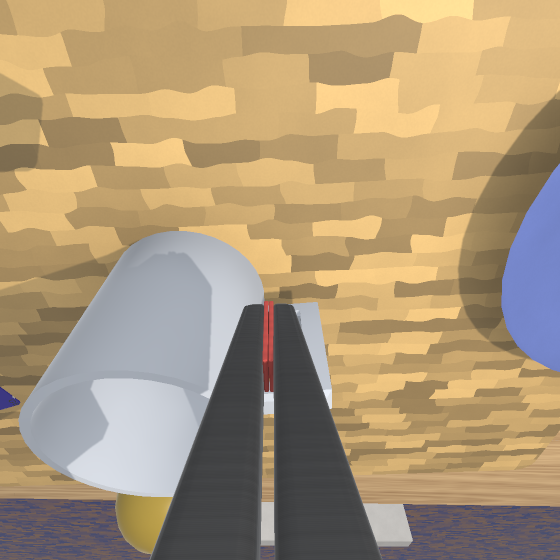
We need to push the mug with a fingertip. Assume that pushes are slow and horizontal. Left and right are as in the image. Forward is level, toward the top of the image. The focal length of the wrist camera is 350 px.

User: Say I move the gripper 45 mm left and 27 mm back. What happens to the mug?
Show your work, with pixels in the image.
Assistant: The push goes from [269, 316] to [130, 381].
In the image, it goes mostly left.
The center of mass is at [188, 343]. Projected to the push's height, it's at [165, 430].
The push's line passes above the center of mass.
Pushing left, above the center of mass, turns it counterclockwise.
Answer: It slides, and turns counterclockwise by about 25° (seen from above).
